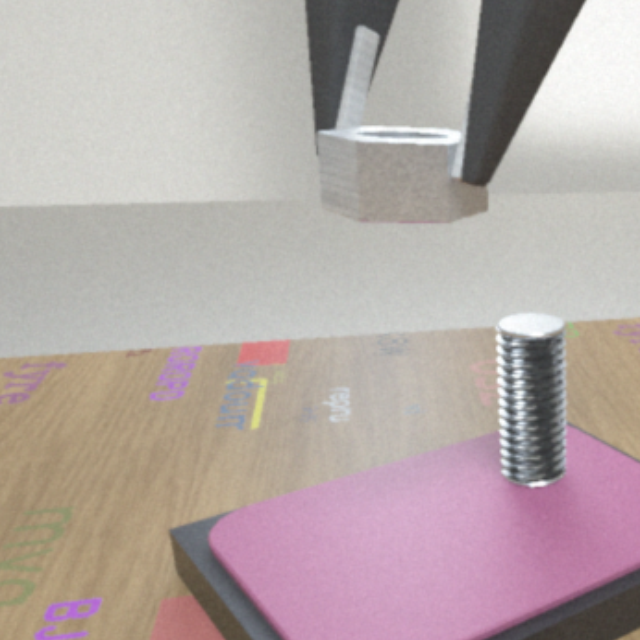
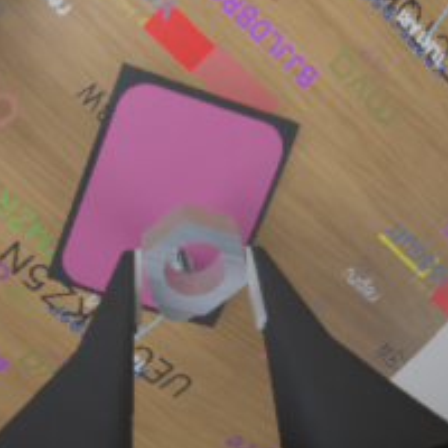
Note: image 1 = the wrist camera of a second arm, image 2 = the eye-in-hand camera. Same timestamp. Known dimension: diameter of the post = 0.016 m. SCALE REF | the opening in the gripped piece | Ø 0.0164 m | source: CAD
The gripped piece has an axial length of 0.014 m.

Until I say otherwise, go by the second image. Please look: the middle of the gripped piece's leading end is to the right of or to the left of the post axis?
right
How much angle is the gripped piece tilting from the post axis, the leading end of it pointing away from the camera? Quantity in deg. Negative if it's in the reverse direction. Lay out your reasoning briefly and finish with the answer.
If it were straight, the gripped piece would be seen about 24° from end-on
It's seen about 26° from end-on
Its back end leans 26 - 24 = 2° further from the camera, so its leading end points nearer to the camera
Answer: -2
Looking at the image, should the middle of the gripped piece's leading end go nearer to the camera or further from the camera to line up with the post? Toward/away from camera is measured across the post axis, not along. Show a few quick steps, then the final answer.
The second image: leading end at [191, 248], post at [178, 305]
The first image: leading end at [406, 210], post at [531, 323]
Let g be the gap along the axis, d the offset away from the second image's camera, and s the offset to the right in the second image
s ≈ 6.9 mm
In the second image it looks -16.0 mm out along the axis: 0.5 g + 0.87 d - 0.03 s = -16.0
In the first image it looks 21.0 mm out along the axis: 0.95 g + 0.28 d + 0.14 s = 21.0
Solving: g = 31.8 mm, d = -36.4 mm
Answer: further
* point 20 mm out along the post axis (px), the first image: [530, 237]
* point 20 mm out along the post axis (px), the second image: [182, 333]
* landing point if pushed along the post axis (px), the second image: [183, 212]
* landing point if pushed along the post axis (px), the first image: [416, 371]
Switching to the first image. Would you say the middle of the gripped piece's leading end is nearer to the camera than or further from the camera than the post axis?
nearer
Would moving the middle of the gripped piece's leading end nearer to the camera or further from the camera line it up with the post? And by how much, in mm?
further, 28.2 mm
